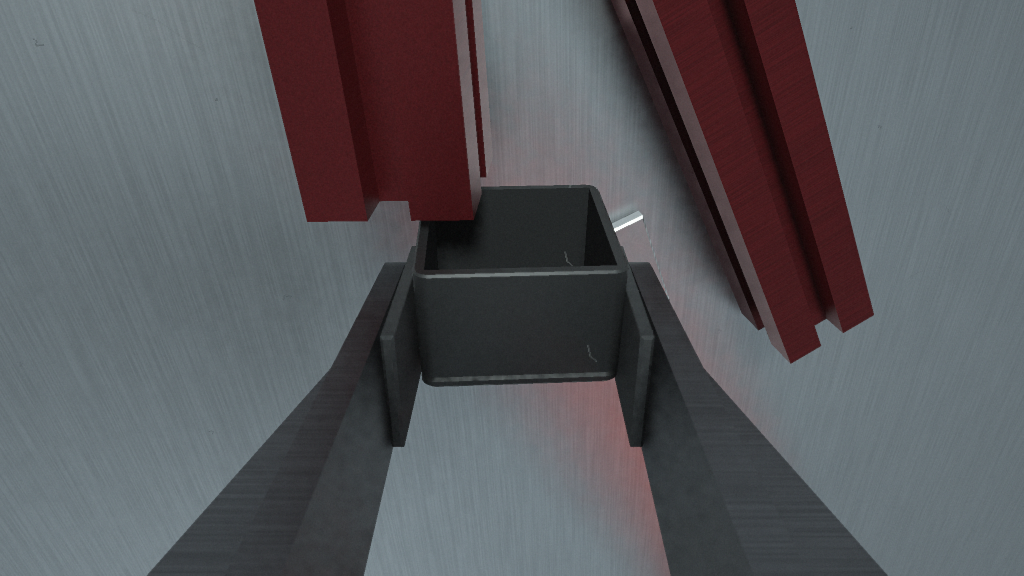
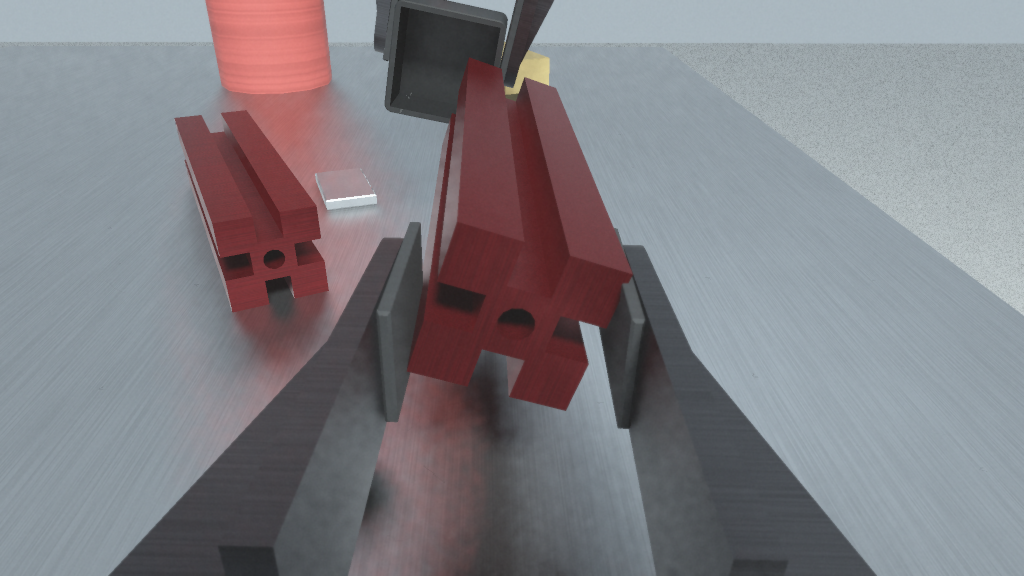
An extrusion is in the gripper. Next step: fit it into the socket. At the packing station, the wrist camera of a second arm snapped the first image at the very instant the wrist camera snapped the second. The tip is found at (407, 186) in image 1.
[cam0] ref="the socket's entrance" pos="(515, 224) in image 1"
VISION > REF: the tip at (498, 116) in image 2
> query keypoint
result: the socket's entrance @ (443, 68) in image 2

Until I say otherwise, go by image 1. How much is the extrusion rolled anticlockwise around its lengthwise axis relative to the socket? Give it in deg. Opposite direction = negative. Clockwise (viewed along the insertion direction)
-8

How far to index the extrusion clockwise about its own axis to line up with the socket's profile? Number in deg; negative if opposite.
-8
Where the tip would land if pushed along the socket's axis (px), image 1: (409, 200)
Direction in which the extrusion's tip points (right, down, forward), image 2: [-0.05, -0.49, 0.87]

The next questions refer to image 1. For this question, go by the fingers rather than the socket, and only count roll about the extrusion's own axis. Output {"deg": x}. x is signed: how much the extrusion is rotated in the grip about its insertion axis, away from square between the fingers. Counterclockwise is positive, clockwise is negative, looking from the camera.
{"deg": -18}
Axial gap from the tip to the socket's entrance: 0.0030 m
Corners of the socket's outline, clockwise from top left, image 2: (400, 6), (500, 27), (483, 125), (389, 106)

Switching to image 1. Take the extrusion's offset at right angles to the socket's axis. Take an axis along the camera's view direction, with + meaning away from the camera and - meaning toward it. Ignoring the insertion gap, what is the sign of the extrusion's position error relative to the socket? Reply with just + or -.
+

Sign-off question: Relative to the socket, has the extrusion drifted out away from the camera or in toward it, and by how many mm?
Out away from the camera, 11.8 mm
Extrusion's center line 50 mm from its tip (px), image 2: (502, 166)
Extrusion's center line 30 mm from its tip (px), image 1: (383, 24)

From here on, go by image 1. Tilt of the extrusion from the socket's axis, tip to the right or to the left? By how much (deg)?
Right, 3 degrees

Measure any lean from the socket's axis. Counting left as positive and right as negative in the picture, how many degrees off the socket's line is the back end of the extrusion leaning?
3°
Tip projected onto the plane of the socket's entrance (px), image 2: (498, 114)
